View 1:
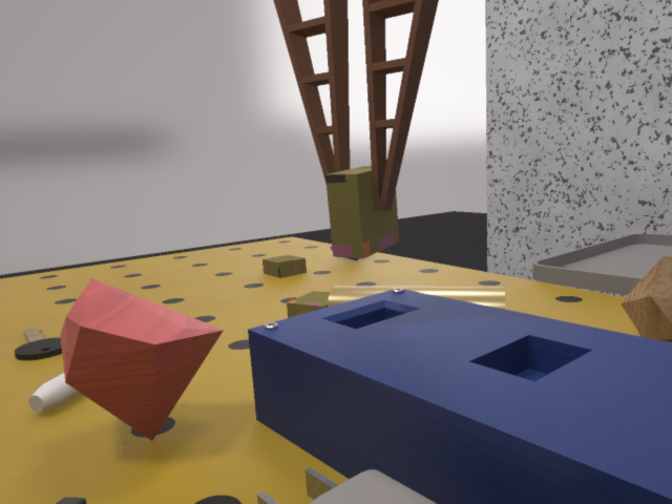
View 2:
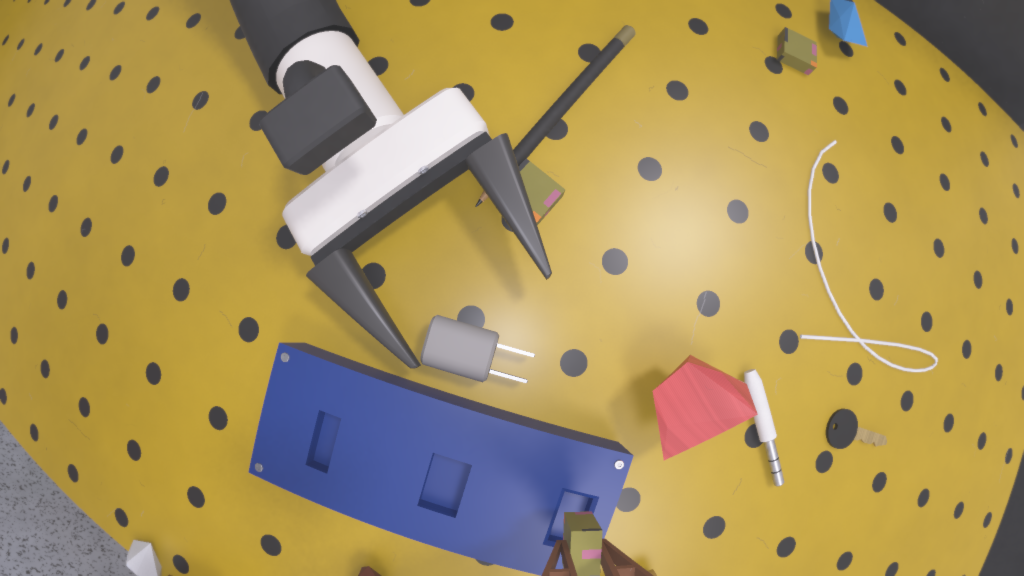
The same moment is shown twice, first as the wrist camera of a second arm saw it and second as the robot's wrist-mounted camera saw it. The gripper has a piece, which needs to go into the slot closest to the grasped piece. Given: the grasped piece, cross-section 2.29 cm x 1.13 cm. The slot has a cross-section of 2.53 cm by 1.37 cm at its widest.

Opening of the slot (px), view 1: (371, 313)
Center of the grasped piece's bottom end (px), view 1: (367, 249)
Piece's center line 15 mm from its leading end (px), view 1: (363, 203)
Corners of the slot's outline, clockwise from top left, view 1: (329, 318), (384, 302), (412, 308), (356, 326)
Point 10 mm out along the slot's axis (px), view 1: (370, 284)
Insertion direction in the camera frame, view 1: [0.06, 0.98, 0.19]
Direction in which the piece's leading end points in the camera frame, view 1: [0.09, 0.96, 0.25]
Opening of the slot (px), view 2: (570, 521)
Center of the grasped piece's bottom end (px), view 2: (576, 537)
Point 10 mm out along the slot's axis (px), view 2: (573, 529)
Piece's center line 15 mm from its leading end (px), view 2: (581, 549)
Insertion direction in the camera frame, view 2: [-0.01, 0.11, 0.99]
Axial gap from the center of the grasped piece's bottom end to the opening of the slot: 22.1 mm
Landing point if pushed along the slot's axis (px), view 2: (570, 519)
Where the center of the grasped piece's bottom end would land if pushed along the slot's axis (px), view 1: (370, 314)

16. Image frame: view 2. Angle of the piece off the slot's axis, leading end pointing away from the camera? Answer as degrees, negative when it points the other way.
4

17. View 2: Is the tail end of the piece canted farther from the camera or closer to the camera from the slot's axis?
Closer

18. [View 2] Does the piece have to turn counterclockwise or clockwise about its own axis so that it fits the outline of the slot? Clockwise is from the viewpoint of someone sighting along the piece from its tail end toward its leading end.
Clockwise

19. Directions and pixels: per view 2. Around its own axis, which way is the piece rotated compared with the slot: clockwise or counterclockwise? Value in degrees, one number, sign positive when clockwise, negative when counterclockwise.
-16

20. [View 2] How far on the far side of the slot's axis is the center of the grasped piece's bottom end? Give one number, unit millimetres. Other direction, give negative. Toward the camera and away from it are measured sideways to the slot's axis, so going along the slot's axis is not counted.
-1.2

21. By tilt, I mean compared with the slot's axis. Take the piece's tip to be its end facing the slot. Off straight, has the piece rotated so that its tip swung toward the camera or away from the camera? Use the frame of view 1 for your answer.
Away from the camera

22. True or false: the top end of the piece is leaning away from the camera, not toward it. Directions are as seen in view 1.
False
